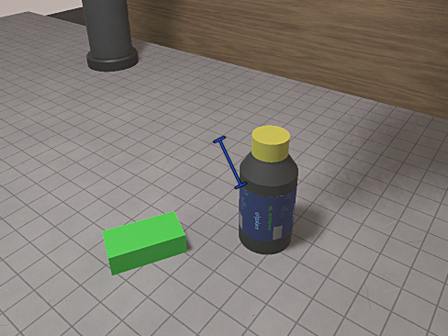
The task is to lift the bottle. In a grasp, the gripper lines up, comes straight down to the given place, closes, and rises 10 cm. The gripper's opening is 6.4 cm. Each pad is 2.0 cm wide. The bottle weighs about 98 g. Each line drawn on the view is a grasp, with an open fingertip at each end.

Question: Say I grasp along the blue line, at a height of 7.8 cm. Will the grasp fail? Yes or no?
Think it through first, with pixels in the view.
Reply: Open fingertips: [219, 139] and [240, 185]
Way in: clear.
Between the pads: nothing. They close 0.3 cm to the side of it.
Answer: Yes
